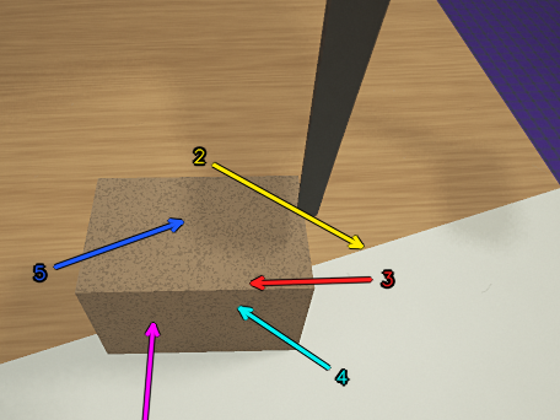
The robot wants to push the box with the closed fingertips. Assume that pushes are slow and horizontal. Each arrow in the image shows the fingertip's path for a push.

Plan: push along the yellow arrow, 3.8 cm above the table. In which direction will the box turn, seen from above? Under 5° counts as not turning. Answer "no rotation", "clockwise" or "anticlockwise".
clockwise
